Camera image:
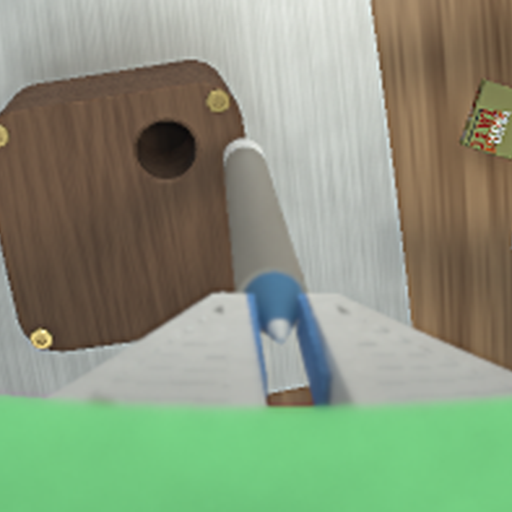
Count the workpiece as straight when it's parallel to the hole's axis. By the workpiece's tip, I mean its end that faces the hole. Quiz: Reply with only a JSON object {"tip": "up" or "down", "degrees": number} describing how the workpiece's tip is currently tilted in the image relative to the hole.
{"tip": "down", "degrees": 2}

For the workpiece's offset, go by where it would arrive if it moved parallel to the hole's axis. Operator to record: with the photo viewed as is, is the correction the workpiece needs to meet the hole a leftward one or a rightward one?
Leftward

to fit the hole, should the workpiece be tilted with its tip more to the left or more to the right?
left

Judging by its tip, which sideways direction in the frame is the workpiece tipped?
Right

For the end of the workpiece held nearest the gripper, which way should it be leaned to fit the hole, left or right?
right
